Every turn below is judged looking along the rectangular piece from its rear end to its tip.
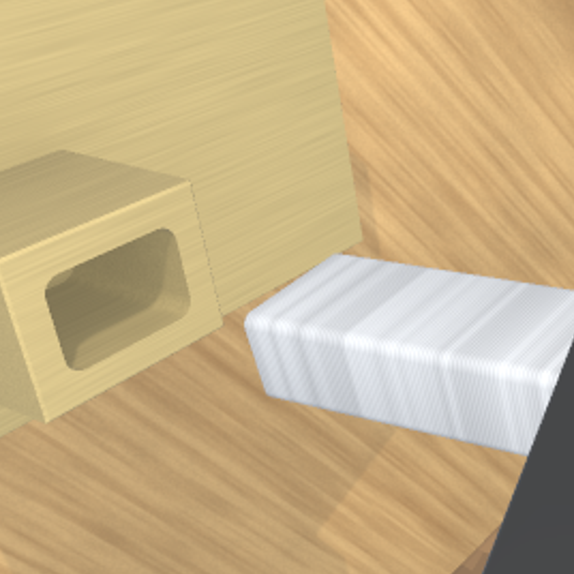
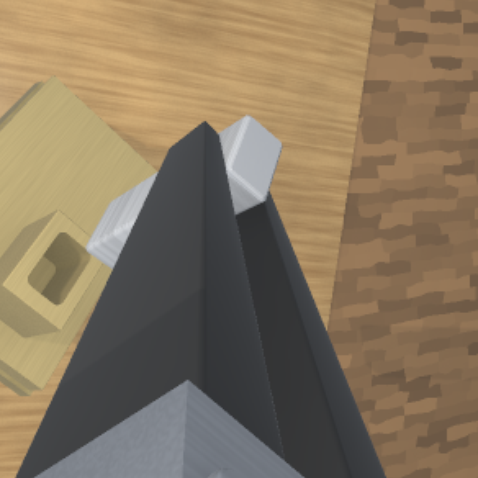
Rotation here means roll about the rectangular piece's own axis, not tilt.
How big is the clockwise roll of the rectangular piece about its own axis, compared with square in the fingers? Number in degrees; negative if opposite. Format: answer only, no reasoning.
-3.2
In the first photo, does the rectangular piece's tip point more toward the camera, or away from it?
Away
